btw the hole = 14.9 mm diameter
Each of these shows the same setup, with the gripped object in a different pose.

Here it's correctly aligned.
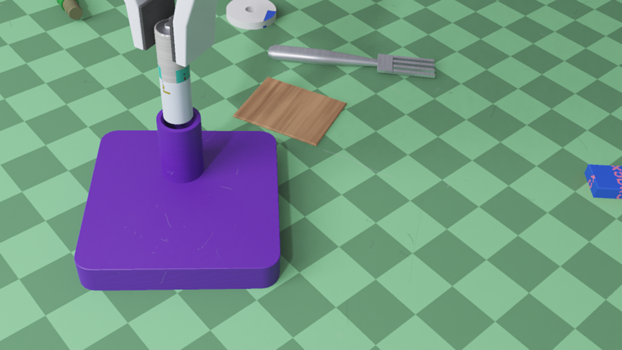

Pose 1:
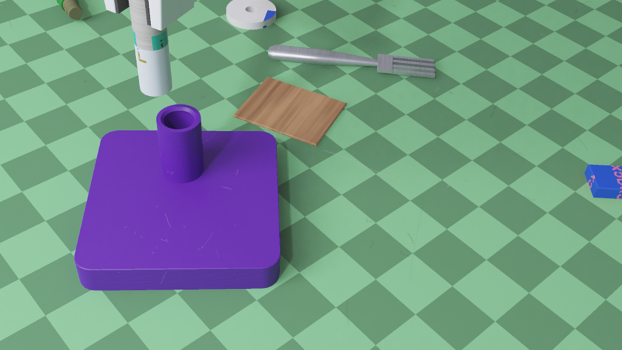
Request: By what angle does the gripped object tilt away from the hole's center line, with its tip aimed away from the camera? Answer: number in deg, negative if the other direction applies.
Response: 0

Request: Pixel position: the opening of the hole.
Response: [178, 117]

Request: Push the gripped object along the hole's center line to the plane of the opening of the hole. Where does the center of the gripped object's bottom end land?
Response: [161, 134]

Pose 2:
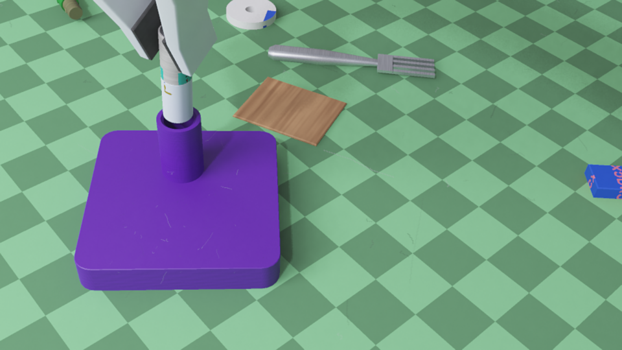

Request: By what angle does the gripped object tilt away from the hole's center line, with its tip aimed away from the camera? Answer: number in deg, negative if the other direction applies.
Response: 5

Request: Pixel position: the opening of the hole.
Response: [178, 117]

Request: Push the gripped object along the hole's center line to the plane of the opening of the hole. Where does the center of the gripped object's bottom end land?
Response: [178, 117]

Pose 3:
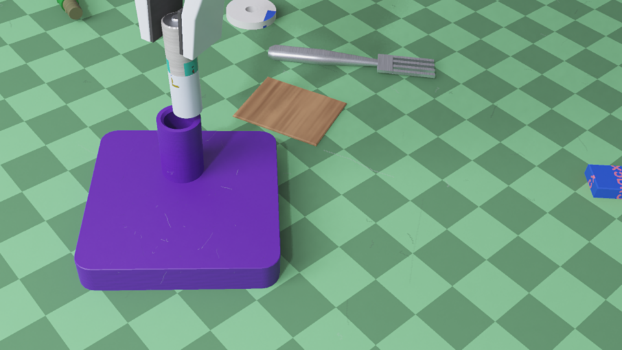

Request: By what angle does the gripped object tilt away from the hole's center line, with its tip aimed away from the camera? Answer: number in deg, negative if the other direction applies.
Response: -2

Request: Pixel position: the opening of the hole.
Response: [178, 117]

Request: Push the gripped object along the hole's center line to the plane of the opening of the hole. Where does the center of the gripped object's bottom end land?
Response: [188, 115]

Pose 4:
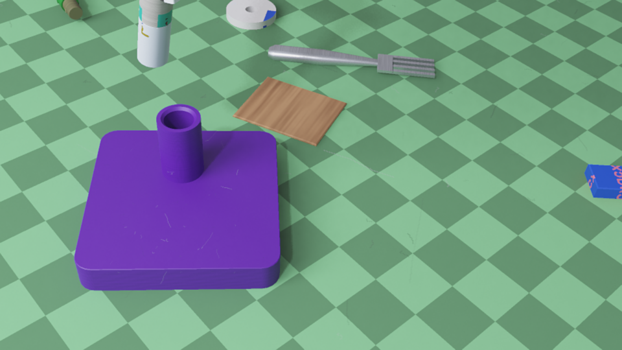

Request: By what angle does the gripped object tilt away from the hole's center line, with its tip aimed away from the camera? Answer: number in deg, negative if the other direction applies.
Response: 9

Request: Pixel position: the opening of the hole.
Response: [178, 117]

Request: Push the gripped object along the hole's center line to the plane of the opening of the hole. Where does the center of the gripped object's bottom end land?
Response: [158, 109]
